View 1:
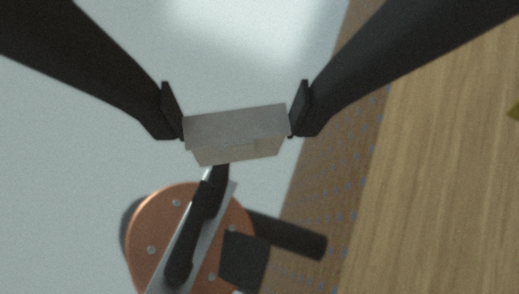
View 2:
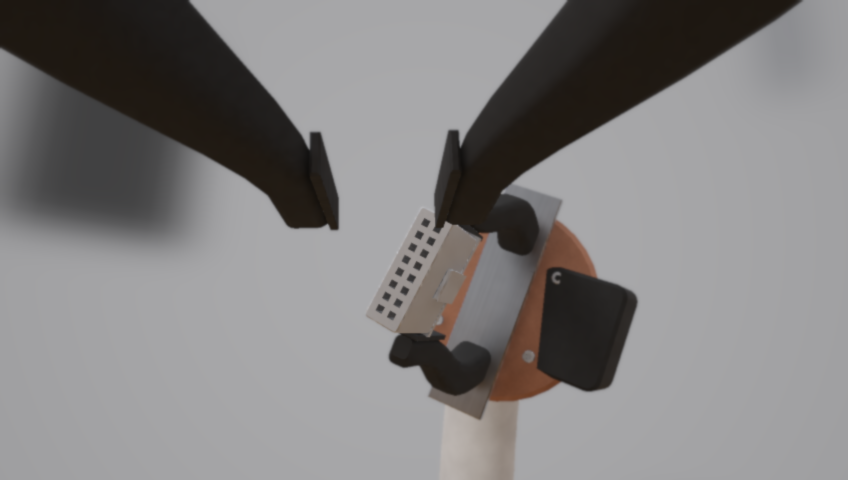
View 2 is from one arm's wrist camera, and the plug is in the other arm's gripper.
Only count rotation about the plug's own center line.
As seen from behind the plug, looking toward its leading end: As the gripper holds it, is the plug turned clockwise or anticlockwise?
Anticlockwise

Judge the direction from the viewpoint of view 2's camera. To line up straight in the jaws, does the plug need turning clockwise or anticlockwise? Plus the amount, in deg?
Anticlockwise, 7°

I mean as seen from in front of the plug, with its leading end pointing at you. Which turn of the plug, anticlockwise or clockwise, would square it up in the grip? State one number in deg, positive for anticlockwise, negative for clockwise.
7
